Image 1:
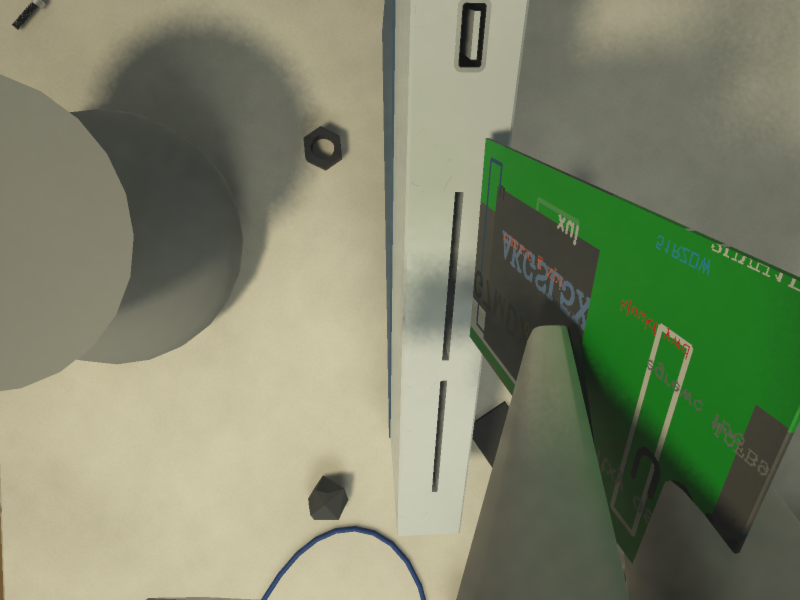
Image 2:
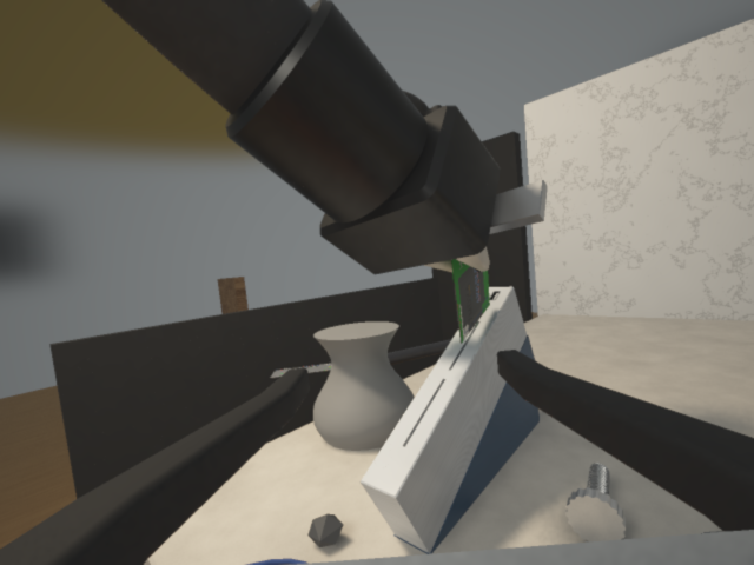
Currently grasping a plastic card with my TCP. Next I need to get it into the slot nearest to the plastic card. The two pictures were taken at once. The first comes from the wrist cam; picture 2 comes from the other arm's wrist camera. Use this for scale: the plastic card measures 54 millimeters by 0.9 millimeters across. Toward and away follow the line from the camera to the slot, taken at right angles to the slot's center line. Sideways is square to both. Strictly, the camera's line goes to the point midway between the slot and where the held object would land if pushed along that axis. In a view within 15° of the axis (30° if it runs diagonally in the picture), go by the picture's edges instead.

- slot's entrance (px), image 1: x=451, y=284
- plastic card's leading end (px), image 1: x=478, y=246
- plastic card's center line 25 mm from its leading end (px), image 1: x=521, y=287
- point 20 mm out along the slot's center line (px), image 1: x=463, y=325
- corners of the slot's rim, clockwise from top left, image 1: x=454, y=192, x=463, y=192, x=449, y=360, x=441, y=360
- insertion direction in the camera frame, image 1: [-0.07, -0.54, 0.84]
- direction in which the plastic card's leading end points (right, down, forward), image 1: [-0.25, -0.44, 0.86]
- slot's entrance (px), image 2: x=465, y=344
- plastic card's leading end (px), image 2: x=476, y=323
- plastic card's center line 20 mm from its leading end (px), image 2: x=474, y=300
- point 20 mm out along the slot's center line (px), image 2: x=457, y=322
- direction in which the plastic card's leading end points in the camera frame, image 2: [0.19, 0.87, 0.46]
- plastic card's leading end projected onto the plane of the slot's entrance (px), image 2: x=478, y=331
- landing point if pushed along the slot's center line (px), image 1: x=472, y=233
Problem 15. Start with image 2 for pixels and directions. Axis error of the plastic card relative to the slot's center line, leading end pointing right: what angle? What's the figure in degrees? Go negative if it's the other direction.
-11
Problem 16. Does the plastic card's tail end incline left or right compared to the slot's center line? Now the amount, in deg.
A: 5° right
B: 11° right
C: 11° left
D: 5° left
B
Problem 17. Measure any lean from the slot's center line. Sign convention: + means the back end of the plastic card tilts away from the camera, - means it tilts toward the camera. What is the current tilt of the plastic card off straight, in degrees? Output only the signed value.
-2
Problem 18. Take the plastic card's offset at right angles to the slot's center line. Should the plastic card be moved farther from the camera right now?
No
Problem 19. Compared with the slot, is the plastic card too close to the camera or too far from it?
Too far
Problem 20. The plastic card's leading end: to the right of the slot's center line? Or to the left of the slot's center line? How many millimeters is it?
12.8 mm right
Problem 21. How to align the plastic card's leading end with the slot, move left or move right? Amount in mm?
12.8 mm left
